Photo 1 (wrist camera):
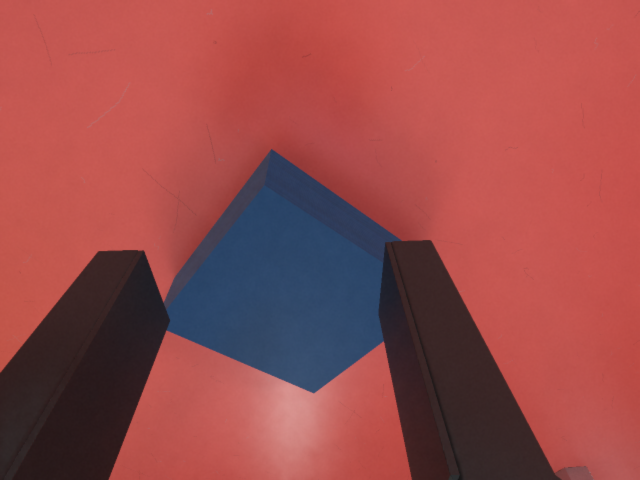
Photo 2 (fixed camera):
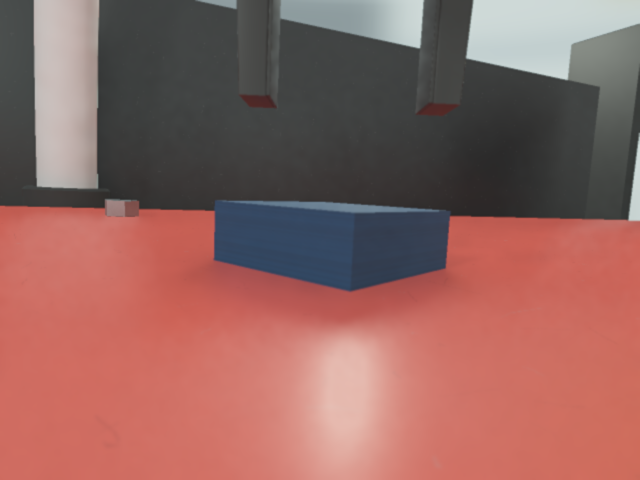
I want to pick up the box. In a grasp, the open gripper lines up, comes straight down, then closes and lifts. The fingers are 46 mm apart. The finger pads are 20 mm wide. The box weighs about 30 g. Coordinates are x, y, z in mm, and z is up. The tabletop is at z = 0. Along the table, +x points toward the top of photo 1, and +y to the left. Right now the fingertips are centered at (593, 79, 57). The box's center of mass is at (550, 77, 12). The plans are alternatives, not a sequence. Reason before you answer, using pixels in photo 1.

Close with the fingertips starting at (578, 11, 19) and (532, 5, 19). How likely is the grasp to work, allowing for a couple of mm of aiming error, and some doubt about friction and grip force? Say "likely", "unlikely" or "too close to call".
Open fingertips: (500, 234) and (483, 330)
Their height above the table: 19 mm
Way in: clear.
Between the pads: nothing. They close 10 mm to the side of it.
Answer: unlikely

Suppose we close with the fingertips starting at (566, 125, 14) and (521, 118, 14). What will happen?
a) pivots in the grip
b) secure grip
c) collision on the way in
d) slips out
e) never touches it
Open fingertips: (150, 257) and (198, 343)
Their height above the table: 14 mm
Way in: clear.
The fingers overlap it by 11 mm from their tips.
They meet a corner or a slope.
That's too steep for friction to hold.
Answer: d
